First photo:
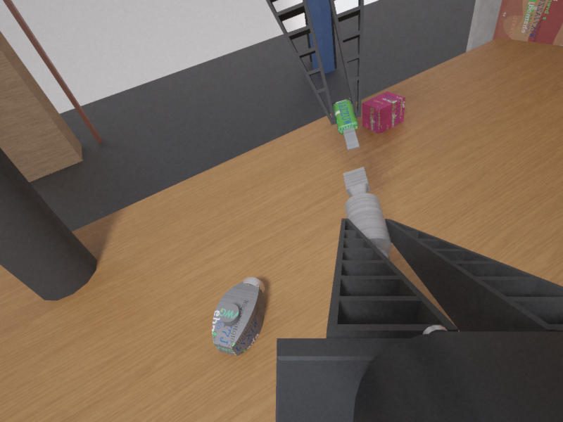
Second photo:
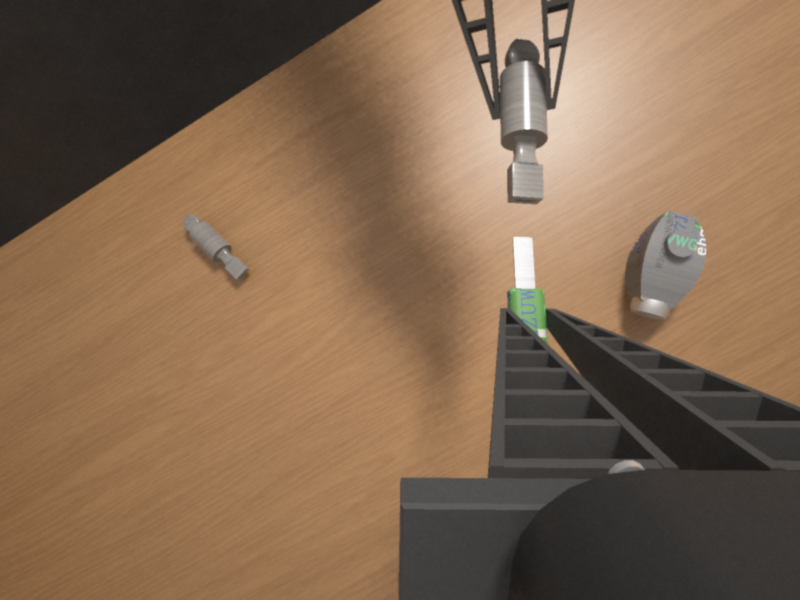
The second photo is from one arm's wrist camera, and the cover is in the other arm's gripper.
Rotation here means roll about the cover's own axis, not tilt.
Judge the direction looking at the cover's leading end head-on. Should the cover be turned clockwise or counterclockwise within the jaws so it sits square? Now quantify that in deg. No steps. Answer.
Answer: counterclockwise, 26 degrees

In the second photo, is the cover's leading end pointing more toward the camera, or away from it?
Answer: toward

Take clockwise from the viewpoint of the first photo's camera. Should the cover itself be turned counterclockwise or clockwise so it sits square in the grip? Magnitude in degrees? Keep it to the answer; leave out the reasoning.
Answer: clockwise, 26 degrees
